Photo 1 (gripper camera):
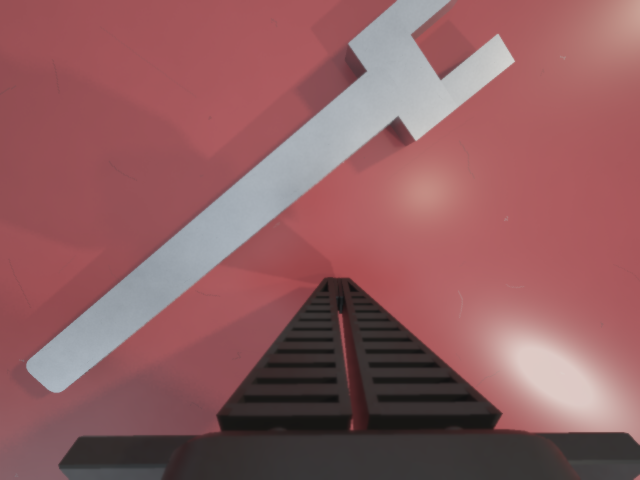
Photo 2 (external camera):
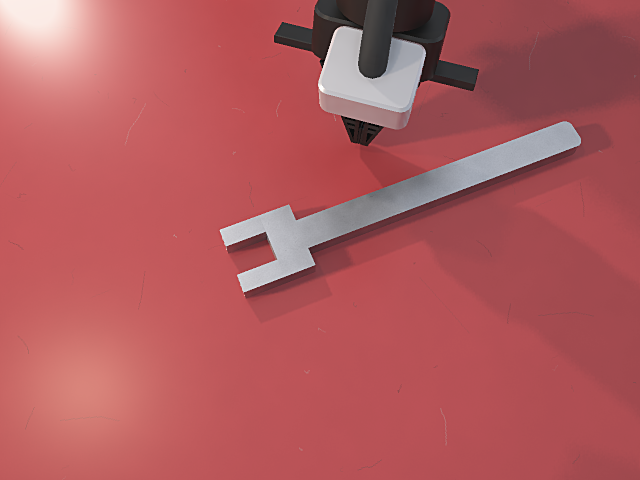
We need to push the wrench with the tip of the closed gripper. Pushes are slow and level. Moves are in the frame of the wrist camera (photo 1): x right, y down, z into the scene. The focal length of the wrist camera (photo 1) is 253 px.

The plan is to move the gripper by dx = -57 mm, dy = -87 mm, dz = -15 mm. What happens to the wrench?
It slides, and turns counterclockwise by about 20° (seen from above).

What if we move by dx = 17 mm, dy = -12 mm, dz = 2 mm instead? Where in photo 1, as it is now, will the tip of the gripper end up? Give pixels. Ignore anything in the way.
(371, 260)
